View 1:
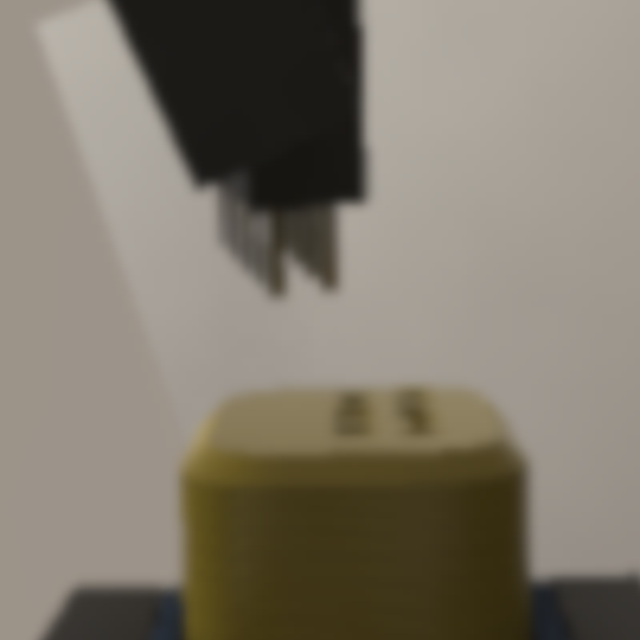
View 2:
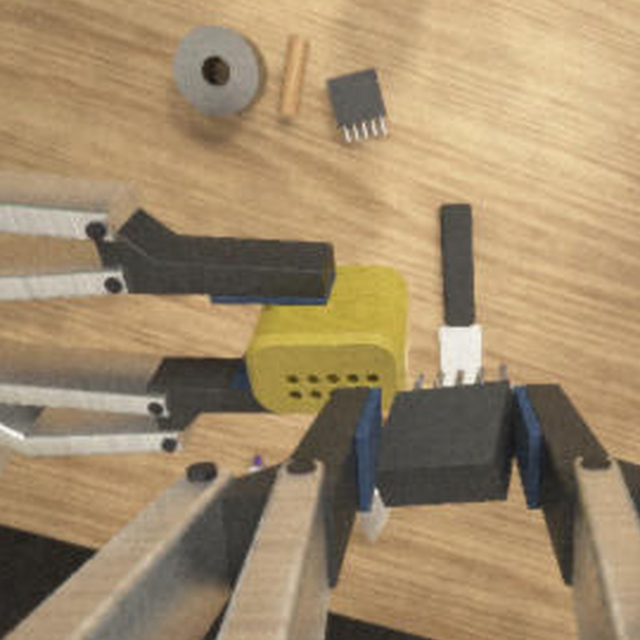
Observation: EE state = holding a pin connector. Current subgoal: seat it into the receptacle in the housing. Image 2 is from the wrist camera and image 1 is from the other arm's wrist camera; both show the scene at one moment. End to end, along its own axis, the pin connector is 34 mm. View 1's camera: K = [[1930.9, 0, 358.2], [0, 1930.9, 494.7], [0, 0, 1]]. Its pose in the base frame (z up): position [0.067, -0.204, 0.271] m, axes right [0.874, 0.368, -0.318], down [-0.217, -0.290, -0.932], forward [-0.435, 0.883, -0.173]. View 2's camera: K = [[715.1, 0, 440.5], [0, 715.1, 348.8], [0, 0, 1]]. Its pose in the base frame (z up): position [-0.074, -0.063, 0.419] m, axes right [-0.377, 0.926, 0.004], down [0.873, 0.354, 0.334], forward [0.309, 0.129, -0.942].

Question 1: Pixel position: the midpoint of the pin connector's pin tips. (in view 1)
(276, 265)
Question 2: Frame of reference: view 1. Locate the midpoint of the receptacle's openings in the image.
(384, 412)
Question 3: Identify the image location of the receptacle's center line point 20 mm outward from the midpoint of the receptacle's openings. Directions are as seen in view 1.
(380, 164)
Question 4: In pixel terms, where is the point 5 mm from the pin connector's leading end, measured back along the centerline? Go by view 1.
(274, 215)
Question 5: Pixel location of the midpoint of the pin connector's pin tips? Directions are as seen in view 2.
(464, 380)
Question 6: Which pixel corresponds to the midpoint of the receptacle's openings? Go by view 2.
(333, 387)
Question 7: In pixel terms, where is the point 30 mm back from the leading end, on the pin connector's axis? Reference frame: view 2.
(439, 472)
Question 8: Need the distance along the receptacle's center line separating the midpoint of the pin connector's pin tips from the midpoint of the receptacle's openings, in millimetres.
9.9 mm
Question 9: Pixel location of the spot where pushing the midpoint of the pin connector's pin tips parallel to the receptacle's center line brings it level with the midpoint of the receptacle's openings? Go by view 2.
(463, 355)
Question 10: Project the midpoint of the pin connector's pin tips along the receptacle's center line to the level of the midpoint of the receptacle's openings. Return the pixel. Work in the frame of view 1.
(279, 365)
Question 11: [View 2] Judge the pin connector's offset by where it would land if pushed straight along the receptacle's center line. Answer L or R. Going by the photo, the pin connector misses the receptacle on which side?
R
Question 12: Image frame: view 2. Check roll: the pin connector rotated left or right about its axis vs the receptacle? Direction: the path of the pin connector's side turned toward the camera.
left
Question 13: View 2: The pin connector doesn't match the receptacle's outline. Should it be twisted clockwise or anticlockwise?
clockwise
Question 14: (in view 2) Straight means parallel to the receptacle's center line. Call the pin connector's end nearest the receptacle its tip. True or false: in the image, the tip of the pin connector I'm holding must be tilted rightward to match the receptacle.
False
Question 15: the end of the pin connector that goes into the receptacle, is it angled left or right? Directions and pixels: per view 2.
right
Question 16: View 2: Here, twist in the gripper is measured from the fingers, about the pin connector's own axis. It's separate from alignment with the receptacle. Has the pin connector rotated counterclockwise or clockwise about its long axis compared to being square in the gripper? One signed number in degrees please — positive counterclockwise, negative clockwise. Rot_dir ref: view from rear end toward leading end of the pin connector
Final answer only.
+16
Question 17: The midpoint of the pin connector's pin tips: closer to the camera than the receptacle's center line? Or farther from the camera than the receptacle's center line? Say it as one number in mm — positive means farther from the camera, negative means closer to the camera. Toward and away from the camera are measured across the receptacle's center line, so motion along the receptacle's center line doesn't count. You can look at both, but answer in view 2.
-13.4
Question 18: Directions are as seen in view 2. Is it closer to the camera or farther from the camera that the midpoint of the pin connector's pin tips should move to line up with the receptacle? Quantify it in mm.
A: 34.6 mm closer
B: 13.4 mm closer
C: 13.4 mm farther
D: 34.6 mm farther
C
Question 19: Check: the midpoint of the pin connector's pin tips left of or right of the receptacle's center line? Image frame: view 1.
left
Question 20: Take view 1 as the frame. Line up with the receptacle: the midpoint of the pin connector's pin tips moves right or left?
right
